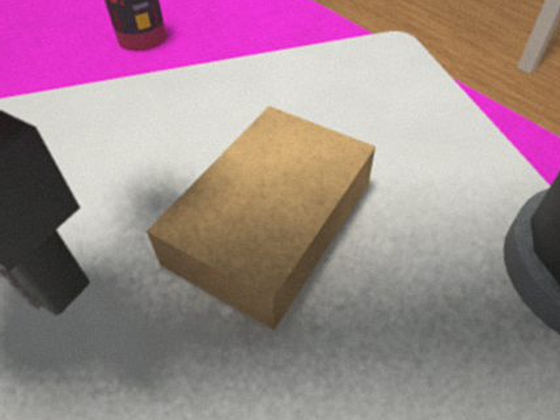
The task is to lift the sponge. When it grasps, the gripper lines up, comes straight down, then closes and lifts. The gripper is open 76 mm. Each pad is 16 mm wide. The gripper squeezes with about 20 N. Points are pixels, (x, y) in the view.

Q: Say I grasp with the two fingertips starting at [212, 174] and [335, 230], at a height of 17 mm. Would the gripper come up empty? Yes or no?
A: No
